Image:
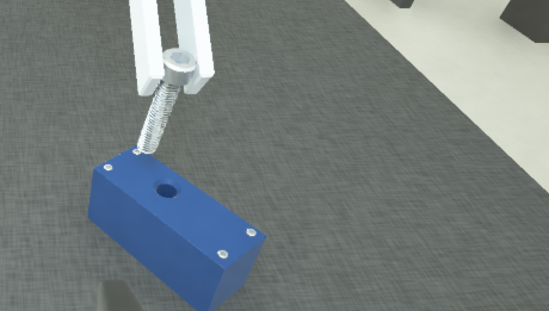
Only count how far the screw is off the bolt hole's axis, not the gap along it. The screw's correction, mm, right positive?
14.8 mm
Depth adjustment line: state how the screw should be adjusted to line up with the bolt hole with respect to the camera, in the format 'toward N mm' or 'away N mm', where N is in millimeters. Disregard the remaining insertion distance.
toward 2.1 mm
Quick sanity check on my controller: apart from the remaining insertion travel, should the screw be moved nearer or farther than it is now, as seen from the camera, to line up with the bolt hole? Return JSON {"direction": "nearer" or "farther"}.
{"direction": "nearer"}
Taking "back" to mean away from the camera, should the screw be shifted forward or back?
forward
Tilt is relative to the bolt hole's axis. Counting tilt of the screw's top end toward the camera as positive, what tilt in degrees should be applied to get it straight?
-6°
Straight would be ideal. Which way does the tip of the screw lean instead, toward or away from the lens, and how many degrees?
Away from the lens, 6°
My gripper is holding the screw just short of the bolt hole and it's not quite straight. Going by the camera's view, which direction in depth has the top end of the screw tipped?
Toward the camera
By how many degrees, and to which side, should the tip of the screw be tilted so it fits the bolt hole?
7° to the right
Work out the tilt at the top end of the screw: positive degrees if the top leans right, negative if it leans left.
+7°
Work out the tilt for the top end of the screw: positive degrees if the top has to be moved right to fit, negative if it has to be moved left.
-7°
